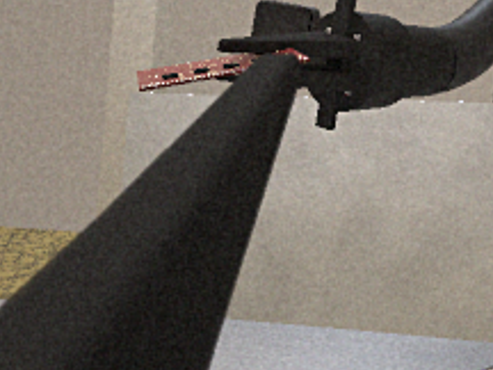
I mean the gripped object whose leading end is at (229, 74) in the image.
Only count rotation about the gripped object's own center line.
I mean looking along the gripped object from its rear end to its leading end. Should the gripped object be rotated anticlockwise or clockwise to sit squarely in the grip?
Anticlockwise
